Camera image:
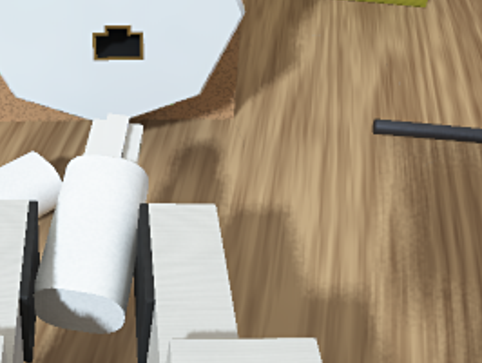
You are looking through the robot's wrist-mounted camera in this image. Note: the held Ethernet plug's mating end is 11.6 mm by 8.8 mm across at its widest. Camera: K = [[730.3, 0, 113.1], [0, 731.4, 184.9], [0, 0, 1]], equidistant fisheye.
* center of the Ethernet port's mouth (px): (118, 46)
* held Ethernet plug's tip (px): (118, 131)
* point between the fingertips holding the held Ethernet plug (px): (87, 236)
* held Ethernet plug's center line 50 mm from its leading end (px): (77, 310)
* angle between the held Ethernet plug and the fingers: 12 deg
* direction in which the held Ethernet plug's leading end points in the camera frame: [0.16, -0.73, 0.67]
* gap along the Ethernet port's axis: 37.8 mm
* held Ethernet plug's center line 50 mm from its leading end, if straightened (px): (112, 298)
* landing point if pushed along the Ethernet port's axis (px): (120, 48)
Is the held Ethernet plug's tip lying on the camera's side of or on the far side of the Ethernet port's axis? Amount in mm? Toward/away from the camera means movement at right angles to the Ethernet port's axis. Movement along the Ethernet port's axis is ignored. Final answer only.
far side, 0.6 mm
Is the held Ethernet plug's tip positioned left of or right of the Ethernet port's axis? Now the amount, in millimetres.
right, 0.8 mm
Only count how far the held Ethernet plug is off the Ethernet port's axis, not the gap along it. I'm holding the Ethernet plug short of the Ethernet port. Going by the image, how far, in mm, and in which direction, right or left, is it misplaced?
0.8 mm, right
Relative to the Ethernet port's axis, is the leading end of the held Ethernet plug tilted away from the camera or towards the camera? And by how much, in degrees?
towards, 6 deg
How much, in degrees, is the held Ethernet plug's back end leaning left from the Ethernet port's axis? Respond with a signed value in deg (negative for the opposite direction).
7
